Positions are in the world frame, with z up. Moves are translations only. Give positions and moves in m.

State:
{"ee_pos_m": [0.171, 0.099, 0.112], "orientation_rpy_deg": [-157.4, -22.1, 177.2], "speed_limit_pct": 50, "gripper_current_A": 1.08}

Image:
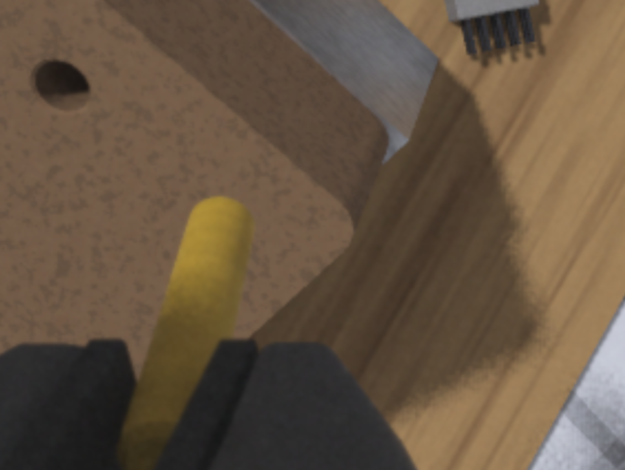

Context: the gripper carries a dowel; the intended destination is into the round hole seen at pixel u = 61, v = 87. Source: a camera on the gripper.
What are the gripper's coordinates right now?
[0.171, 0.099, 0.112]
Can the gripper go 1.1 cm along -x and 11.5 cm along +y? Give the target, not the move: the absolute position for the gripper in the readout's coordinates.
[0.160, 0.214, 0.112]
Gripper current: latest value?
1.08 A
